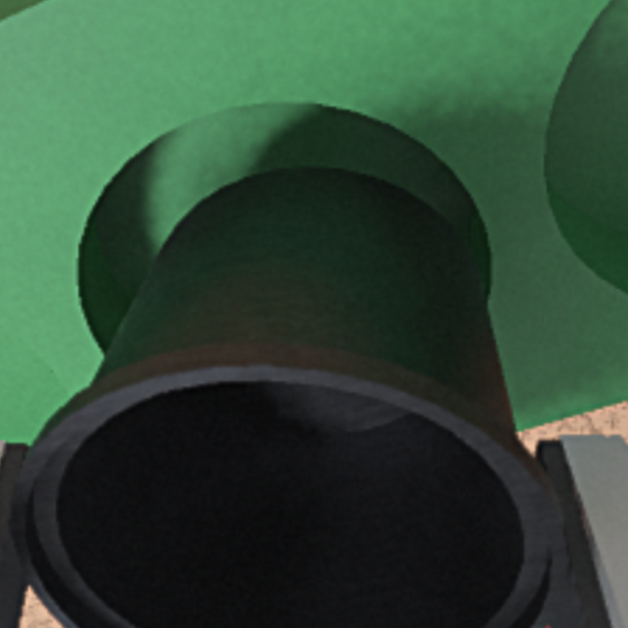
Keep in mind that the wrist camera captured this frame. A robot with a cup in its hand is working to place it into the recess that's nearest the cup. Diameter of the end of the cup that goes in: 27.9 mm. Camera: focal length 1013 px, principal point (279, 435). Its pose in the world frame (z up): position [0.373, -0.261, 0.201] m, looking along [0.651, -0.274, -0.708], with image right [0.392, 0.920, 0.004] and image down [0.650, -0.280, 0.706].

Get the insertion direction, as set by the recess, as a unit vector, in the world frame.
[0.00, 0.00, -1.00]
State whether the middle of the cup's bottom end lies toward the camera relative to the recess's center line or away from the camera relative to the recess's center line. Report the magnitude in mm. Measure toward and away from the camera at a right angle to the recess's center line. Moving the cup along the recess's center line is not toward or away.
Away, 1 mm
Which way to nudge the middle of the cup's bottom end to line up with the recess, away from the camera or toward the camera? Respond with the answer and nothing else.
Toward
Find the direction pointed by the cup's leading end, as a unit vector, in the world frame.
[0.04, 0.10, -0.99]
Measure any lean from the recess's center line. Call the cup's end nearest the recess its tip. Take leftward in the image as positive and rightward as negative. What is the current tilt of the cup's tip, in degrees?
-6°
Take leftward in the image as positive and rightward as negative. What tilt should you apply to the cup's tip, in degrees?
6°
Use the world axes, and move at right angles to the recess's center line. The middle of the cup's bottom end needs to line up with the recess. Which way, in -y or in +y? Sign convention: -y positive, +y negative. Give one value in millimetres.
+2
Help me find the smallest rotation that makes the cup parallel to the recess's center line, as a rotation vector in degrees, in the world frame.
[-6, 2, 0]
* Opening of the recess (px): (284, 295)
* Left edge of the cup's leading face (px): (153, 309)
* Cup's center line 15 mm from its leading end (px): (299, 441)
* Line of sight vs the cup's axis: 38°
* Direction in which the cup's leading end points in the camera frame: [0.10, -0.70, 0.70]
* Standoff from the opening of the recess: 2 mm
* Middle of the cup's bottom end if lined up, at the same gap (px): (284, 307)
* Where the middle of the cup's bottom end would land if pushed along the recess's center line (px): (315, 303)
